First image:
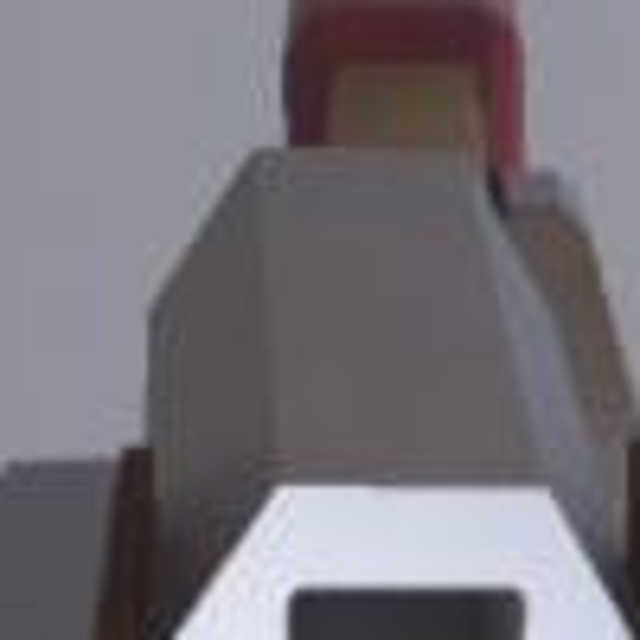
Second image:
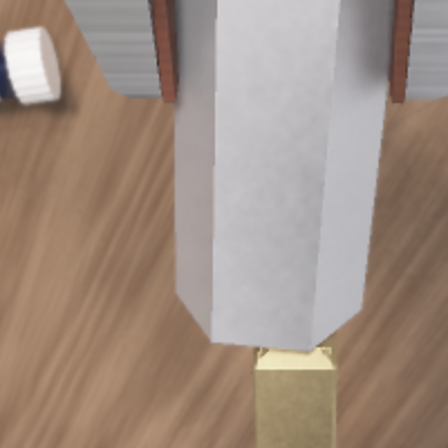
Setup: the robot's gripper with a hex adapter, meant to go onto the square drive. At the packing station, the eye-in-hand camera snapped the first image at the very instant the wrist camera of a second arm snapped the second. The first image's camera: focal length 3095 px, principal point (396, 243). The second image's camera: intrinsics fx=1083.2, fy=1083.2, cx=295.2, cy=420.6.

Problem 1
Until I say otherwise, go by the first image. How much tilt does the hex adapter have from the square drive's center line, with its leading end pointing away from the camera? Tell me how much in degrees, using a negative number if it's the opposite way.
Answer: -2.3
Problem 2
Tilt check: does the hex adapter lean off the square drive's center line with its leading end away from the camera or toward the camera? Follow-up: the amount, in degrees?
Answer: Toward, 2.3 degrees
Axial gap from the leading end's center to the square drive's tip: 0.0013 m
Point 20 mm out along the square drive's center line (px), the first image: (415, 537)
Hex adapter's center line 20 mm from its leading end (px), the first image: (373, 479)
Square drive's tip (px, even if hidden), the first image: (411, 378)
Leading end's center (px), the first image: (350, 311)
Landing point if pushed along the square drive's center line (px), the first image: (350, 302)
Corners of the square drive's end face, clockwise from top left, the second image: (262, 315), (329, 315), (330, 351), (259, 351)
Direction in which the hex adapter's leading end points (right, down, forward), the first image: [-0.07, -0.38, 0.92]
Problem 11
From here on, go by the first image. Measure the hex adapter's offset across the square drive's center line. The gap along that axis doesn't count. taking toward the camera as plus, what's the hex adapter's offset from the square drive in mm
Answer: +4.4 mm
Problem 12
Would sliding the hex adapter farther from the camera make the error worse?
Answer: No
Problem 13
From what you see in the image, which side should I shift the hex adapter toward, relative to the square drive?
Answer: The right
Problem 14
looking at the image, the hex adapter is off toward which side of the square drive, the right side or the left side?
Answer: the left side
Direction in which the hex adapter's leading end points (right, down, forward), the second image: [-0.06, 0.78, 0.62]
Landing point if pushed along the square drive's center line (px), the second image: (268, 312)
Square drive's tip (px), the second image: (295, 332)
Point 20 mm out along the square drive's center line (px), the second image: (295, 165)
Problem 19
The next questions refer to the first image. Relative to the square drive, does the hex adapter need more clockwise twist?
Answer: No.
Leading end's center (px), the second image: (268, 303)
